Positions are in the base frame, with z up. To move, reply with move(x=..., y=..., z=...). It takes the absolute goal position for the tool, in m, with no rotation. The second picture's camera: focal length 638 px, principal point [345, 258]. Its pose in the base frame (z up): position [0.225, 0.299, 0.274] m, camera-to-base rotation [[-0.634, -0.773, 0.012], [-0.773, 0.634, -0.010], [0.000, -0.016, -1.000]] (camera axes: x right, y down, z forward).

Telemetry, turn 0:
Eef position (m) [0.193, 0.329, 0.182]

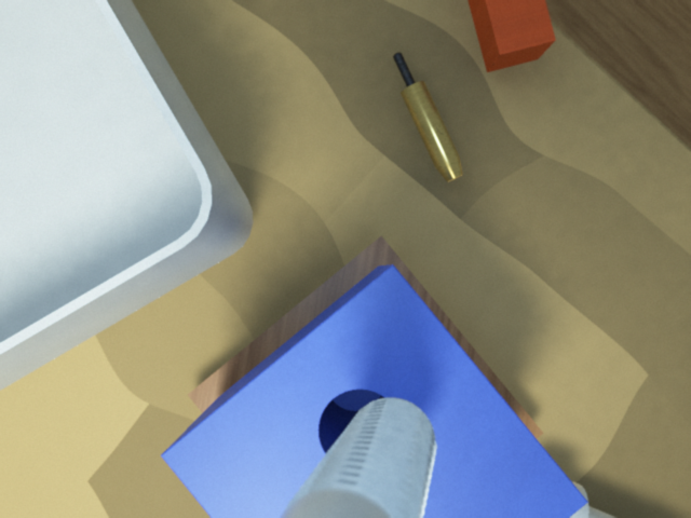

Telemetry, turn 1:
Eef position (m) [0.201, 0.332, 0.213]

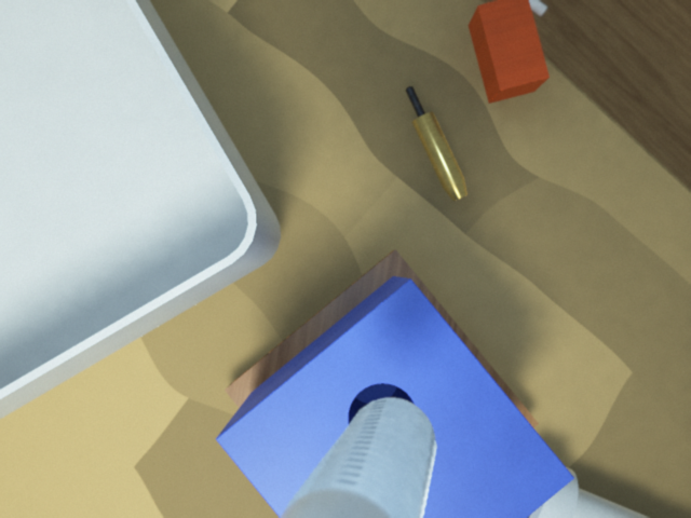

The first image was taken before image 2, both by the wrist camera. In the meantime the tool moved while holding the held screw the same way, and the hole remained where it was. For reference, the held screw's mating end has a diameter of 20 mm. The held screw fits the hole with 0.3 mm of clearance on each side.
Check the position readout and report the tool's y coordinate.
0.332 m

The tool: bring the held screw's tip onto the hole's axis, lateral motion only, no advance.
move(x=0.196, y=0.335, z=0.213)

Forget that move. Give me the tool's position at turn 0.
[0.193, 0.329, 0.182]
